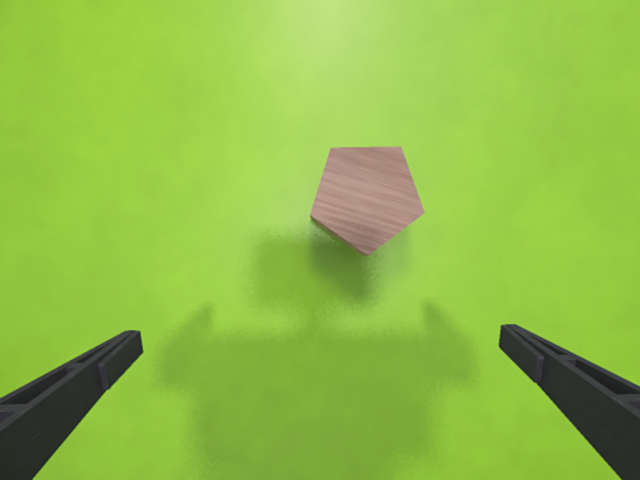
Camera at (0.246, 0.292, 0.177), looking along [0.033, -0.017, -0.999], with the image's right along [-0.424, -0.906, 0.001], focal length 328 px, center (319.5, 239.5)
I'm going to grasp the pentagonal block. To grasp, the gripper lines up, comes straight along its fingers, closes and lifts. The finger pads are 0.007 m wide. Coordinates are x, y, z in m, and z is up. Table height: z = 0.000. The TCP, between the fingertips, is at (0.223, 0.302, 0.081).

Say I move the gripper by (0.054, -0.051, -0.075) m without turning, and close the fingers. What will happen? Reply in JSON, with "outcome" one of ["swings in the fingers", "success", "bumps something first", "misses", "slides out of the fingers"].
{"outcome": "success"}

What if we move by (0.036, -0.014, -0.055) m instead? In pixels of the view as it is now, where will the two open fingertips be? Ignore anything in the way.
(202, 225) and (426, 221)

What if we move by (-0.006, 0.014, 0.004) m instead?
(97, 386) and (471, 379)

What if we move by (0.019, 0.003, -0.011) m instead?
(129, 283) and (446, 278)

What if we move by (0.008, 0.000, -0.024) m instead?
(170, 303) and (452, 299)
